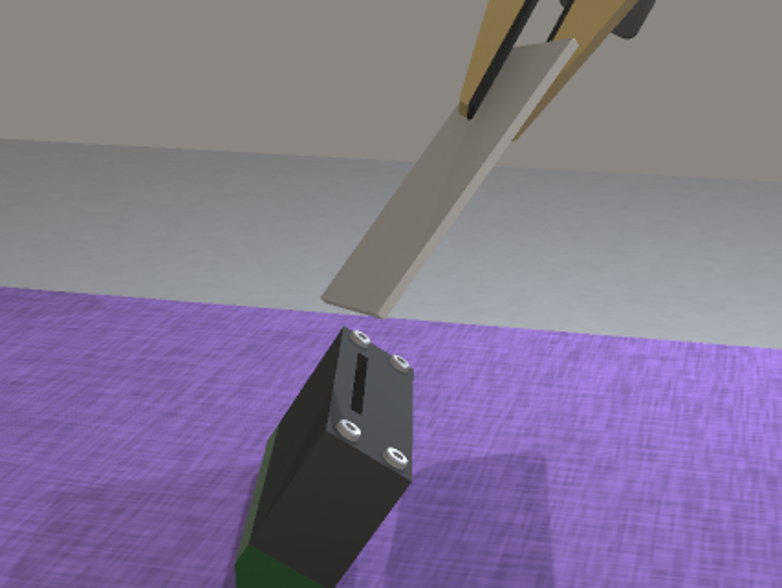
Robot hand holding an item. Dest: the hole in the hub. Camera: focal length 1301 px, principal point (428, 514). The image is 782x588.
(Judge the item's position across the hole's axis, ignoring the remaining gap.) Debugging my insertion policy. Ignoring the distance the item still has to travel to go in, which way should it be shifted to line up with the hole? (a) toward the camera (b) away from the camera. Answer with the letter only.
a
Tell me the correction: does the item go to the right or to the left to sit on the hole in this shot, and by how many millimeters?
To the right, 13 millimeters
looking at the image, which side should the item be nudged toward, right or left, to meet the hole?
right
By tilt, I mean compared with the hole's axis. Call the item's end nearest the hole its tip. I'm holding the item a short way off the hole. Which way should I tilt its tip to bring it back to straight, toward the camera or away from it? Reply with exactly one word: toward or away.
away
